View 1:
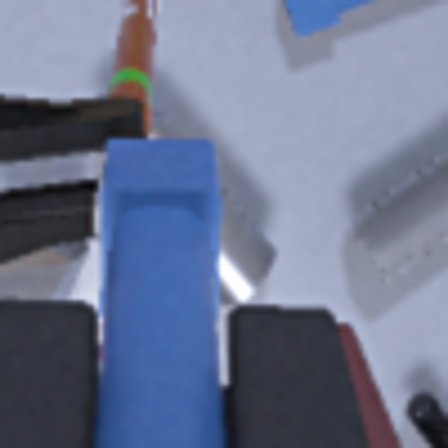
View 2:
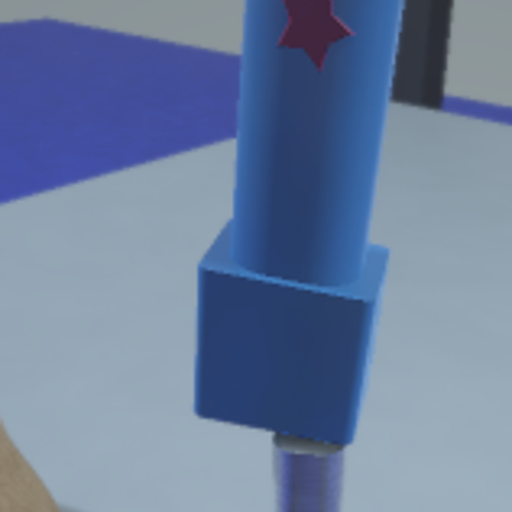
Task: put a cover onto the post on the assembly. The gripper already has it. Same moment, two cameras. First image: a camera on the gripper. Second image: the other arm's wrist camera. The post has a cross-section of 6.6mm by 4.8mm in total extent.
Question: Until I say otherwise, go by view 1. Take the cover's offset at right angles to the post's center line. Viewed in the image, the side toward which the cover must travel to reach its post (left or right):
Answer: Left
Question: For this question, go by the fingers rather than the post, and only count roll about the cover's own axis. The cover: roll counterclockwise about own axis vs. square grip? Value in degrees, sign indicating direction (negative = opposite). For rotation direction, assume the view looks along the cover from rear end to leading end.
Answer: 0
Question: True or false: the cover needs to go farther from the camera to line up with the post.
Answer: True
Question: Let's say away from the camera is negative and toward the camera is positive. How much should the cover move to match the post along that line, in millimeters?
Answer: -3.6 mm
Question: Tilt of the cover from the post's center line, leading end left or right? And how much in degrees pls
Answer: left, 1 degree
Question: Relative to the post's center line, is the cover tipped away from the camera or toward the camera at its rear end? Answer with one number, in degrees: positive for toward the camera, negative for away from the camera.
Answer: -5
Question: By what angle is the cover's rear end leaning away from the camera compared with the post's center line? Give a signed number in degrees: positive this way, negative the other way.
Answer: +5
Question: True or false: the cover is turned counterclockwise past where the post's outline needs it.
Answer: False
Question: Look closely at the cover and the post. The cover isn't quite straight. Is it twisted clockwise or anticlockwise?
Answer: clockwise
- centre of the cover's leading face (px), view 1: (159, 199)
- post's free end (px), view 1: (115, 223)
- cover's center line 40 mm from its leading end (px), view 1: (160, 417)
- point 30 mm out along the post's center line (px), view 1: (100, 351)
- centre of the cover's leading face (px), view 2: (284, 400)
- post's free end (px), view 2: (310, 440)
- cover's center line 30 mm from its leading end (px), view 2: (321, 35)
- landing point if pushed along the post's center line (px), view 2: (284, 407)
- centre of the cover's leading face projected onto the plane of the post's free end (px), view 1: (159, 196)
